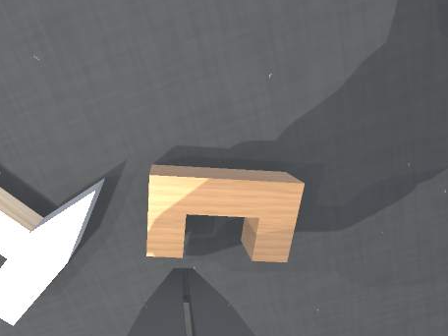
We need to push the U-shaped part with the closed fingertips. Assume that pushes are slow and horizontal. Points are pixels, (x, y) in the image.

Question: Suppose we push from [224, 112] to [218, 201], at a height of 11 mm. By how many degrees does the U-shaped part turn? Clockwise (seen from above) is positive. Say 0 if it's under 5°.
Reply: 0
